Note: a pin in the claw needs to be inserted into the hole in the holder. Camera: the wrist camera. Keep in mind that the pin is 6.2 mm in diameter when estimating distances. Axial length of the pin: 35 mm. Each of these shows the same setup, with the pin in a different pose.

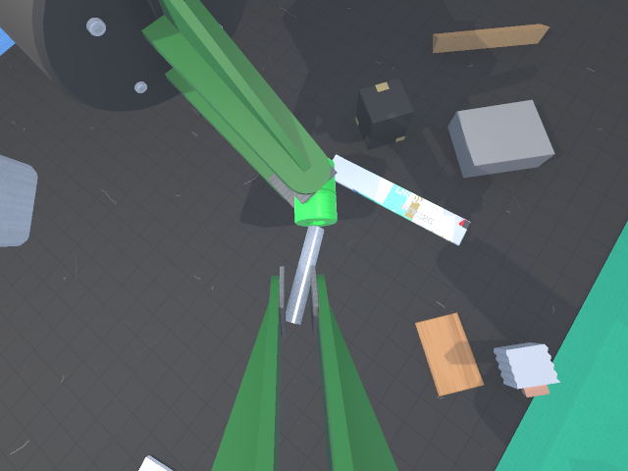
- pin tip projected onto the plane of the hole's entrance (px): (316, 222)

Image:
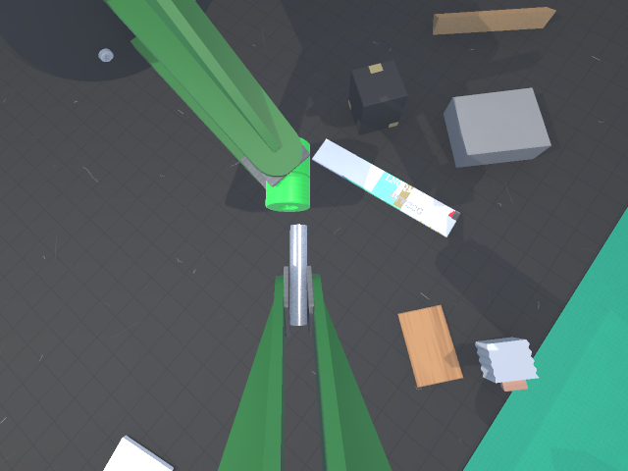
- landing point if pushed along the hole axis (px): (298, 209)

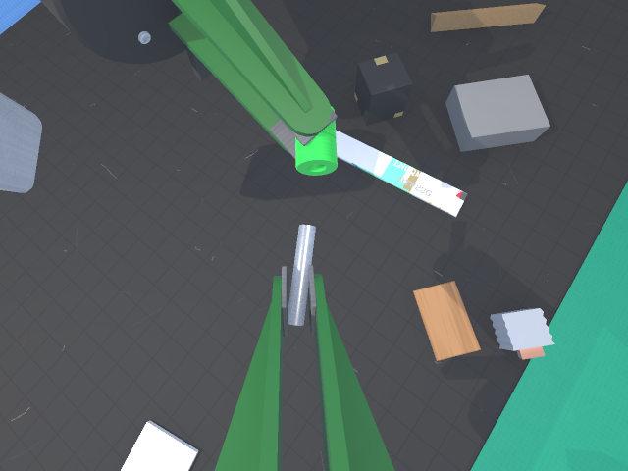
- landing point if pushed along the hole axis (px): (305, 166)

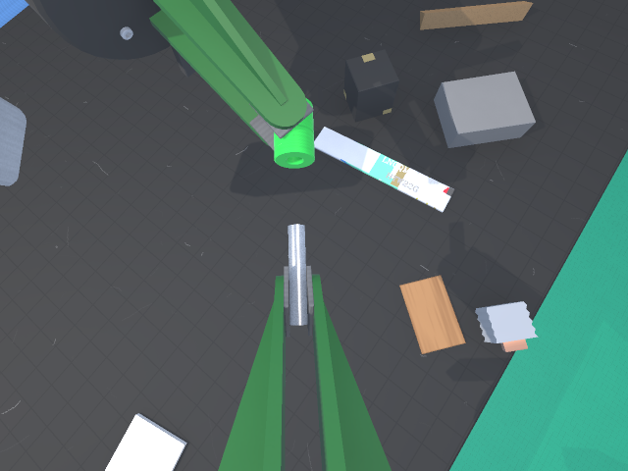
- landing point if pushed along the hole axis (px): (294, 157)

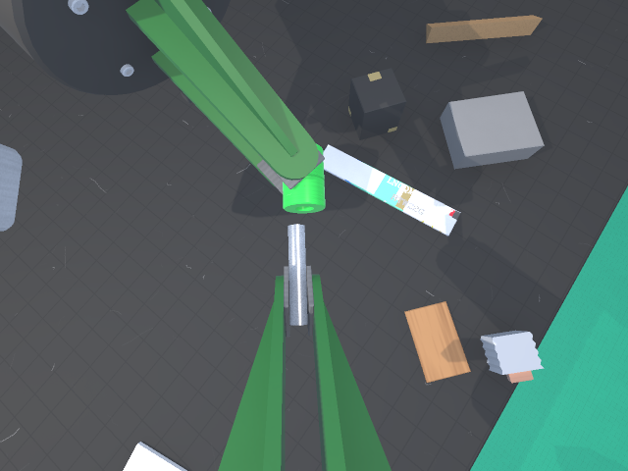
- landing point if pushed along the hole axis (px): (295, 207)

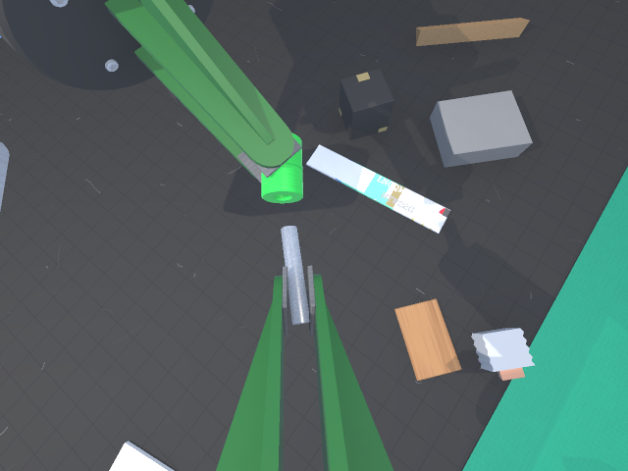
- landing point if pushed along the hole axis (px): (288, 198)

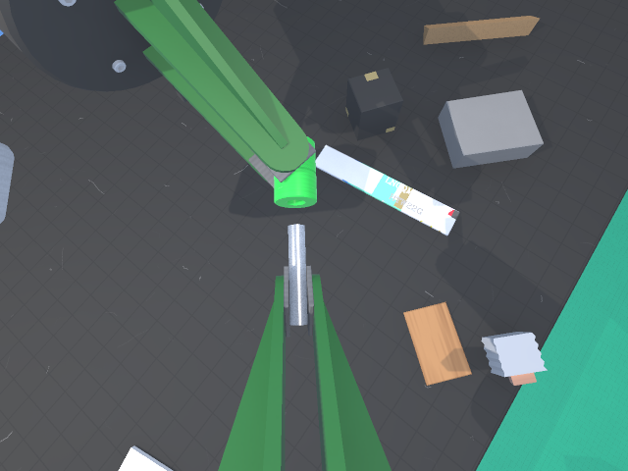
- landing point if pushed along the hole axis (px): (295, 202)

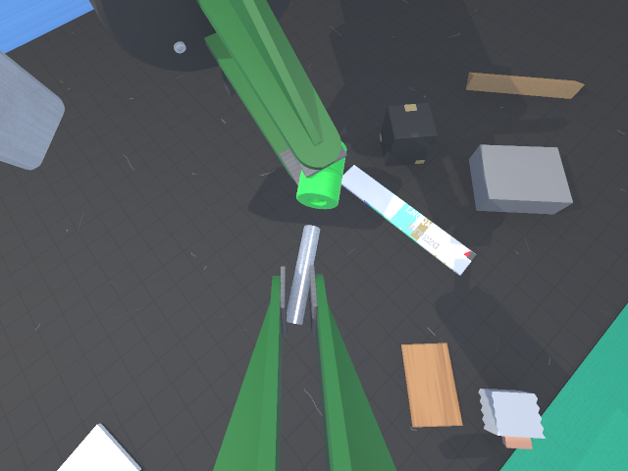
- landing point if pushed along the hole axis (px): (316, 204)
